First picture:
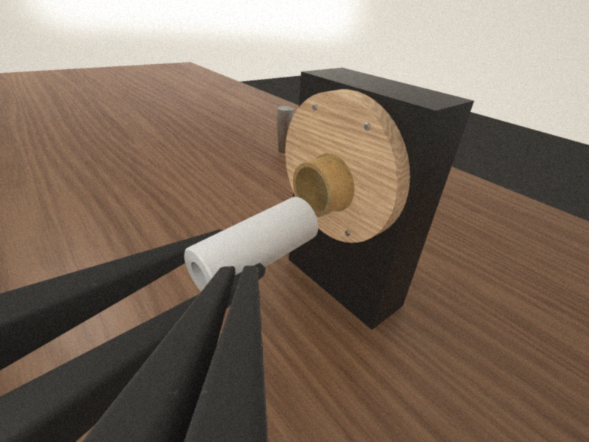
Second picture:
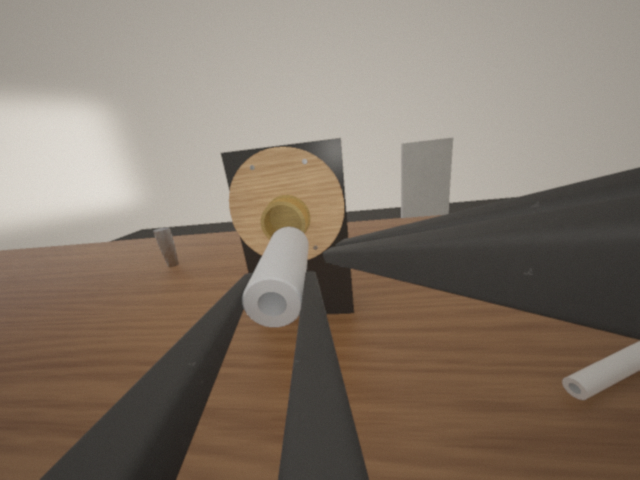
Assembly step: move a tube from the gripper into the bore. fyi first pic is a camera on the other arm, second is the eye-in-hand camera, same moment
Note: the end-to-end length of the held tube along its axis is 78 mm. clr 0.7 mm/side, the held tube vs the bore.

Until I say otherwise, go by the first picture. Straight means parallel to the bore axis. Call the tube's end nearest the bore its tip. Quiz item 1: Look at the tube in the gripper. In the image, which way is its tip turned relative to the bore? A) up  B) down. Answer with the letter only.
A

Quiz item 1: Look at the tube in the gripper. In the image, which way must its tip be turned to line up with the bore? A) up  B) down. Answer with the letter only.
B

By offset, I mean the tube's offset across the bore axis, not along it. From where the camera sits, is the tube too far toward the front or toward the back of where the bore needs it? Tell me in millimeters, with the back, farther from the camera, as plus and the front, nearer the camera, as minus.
+5 mm

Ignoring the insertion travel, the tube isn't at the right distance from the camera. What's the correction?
Bring it closer to the camera.

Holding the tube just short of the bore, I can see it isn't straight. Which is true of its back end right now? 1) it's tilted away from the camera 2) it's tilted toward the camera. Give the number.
2

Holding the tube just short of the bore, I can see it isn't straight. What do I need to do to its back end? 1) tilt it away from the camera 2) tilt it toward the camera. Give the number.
1

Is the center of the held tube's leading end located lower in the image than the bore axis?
yes

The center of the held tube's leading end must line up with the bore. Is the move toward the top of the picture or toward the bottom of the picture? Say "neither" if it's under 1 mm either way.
up

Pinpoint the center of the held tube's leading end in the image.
x=301, y=218

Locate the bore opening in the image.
x=310, y=190

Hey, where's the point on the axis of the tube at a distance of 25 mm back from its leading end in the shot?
x=273, y=233

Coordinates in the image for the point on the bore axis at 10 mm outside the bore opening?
x=299, y=194

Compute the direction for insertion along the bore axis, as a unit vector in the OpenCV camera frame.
[0.77, -0.32, 0.56]

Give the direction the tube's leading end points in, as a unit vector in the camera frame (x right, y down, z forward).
[0.71, -0.39, 0.58]

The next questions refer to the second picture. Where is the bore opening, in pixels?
x=282, y=223

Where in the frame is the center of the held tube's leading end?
x=289, y=245

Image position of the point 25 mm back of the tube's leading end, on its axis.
x=285, y=258

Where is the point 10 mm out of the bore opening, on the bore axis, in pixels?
x=280, y=227

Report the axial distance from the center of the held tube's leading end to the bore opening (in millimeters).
12

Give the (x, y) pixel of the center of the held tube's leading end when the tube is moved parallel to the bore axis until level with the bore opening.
x=292, y=239

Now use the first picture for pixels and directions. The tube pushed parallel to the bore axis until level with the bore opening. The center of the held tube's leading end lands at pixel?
x=314, y=212

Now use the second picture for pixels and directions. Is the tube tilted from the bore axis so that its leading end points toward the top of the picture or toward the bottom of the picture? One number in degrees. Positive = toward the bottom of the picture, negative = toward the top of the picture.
-1.6

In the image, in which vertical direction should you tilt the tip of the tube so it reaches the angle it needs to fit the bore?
Down
